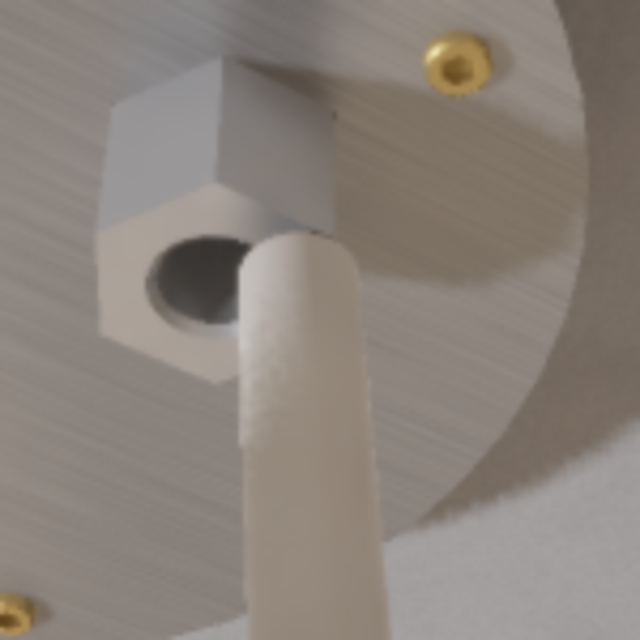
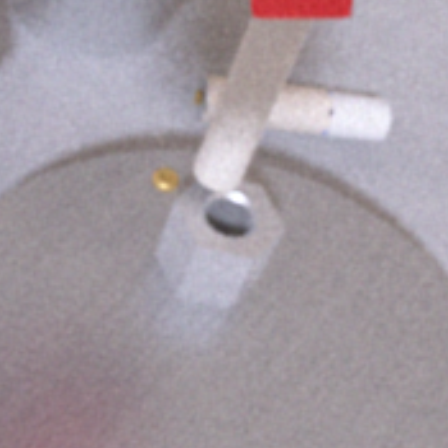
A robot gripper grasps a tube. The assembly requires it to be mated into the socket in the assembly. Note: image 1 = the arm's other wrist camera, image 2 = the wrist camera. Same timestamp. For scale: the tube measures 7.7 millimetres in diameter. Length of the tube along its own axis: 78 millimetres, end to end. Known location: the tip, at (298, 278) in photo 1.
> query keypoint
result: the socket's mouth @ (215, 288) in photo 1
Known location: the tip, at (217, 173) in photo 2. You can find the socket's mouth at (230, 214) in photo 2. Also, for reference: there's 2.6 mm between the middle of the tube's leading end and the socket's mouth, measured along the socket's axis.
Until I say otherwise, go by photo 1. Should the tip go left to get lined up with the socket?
Yes

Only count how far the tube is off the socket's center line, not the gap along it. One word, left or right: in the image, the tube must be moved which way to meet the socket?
left

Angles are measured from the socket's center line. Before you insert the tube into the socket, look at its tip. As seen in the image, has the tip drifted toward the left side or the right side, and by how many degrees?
The left side, 2.2 degrees

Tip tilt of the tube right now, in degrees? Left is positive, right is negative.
+2.2°

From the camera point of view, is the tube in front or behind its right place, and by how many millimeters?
In front, 3.5 mm

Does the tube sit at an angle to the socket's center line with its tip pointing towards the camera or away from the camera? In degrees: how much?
Away, 0.3°
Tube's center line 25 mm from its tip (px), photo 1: (316, 581)
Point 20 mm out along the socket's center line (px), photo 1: (204, 516)
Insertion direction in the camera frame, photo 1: [-0.06, -0.65, 0.76]
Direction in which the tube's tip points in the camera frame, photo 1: [-0.10, -0.64, 0.76]
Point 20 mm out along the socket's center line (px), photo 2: (271, 126)
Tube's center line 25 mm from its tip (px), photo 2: (268, 52)
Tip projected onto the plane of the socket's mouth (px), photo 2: (212, 183)
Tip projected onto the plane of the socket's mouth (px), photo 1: (298, 251)

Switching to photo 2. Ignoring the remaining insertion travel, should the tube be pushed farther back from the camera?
No.

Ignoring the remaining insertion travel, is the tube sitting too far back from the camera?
Yes.
